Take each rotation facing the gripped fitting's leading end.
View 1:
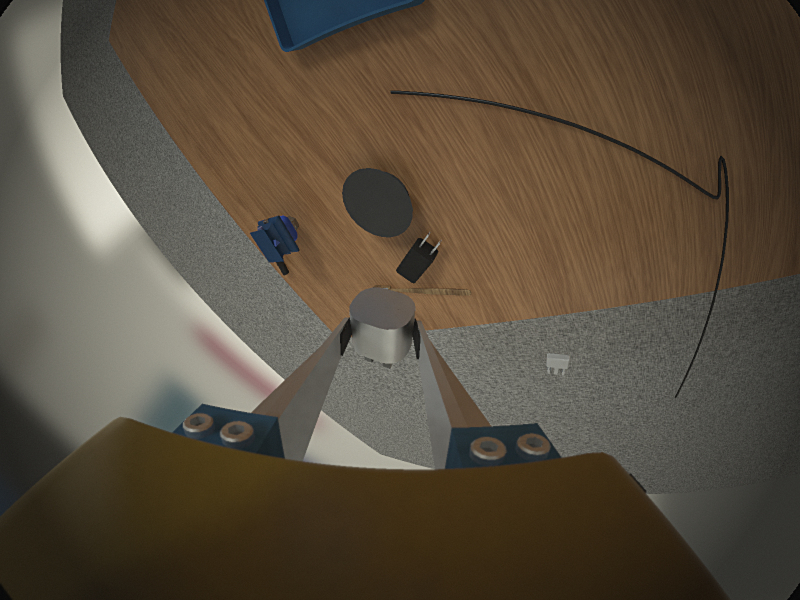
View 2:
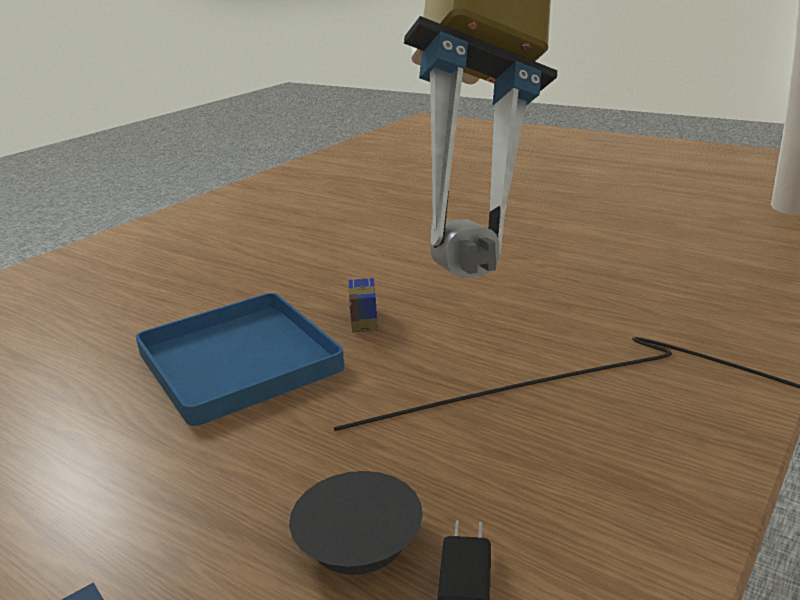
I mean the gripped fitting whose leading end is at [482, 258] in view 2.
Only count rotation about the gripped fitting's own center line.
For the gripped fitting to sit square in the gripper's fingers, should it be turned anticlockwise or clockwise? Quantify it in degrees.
21 deg clockwise
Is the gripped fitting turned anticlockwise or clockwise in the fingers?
anticlockwise
